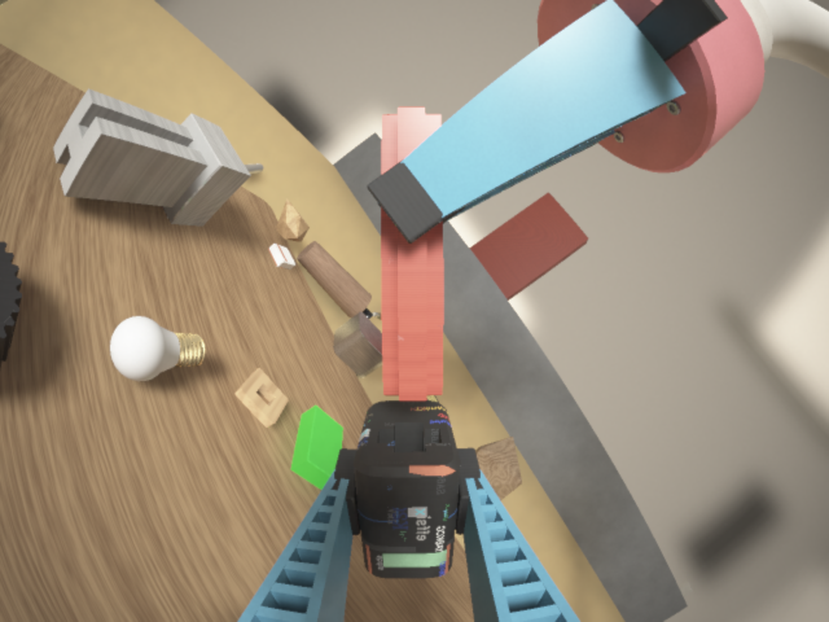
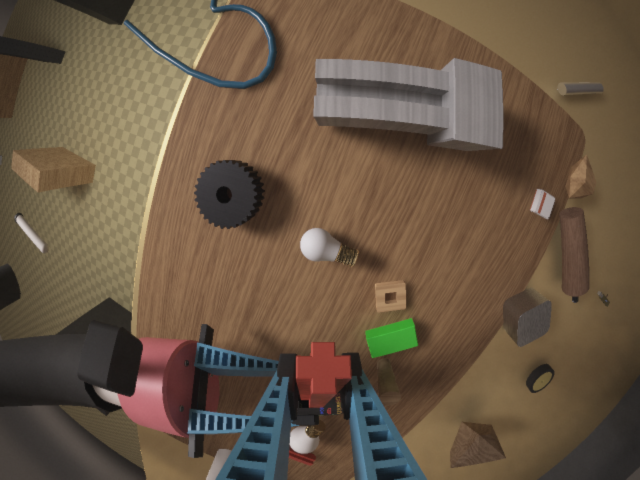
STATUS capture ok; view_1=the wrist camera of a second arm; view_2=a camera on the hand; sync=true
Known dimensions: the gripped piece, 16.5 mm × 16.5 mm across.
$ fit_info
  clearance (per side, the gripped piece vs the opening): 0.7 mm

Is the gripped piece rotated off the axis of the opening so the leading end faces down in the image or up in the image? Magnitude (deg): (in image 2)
0°
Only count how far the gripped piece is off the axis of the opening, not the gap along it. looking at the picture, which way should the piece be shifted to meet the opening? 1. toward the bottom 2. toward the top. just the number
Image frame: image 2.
2
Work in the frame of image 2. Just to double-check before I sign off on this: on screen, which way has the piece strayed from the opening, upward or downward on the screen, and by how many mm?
Downward, 1 mm
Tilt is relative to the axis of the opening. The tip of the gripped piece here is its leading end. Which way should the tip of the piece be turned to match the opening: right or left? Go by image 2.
Right
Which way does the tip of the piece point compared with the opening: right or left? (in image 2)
Left
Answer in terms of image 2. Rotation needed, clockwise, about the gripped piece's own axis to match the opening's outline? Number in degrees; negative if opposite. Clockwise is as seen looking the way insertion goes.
-1
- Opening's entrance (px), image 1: (409, 436)
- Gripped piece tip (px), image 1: (413, 392)
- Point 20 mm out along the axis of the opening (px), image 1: (408, 369)
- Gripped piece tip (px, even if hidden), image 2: (315, 393)
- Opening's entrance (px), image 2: (305, 394)
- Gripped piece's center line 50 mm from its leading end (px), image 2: (319, 381)
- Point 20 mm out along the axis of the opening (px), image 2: (304, 390)
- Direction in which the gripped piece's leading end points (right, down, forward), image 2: [-0.04, 0.62, 0.78]
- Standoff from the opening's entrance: 11 mm
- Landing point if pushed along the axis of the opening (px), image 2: (315, 395)
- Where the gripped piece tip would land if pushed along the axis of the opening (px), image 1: (413, 426)
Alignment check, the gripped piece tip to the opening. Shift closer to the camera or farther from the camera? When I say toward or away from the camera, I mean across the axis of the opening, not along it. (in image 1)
Closer
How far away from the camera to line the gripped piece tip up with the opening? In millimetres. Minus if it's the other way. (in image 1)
-6
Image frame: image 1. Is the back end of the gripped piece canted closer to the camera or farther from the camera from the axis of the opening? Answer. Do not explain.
Farther
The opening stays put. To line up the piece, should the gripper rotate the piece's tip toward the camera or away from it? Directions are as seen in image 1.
Rotate the tip 2° away from the camera.
